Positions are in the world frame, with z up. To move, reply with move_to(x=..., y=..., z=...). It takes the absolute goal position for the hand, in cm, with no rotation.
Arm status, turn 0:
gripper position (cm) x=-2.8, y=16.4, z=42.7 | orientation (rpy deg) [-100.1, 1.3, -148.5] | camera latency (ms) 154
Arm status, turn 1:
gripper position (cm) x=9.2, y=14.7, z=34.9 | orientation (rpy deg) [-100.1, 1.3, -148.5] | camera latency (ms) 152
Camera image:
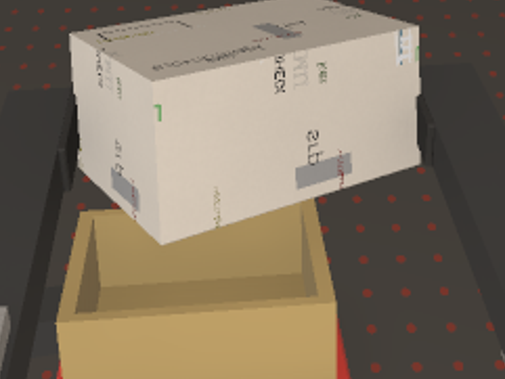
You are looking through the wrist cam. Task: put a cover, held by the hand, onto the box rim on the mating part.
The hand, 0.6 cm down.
move_to(x=9.2, y=14.7, z=34.3)
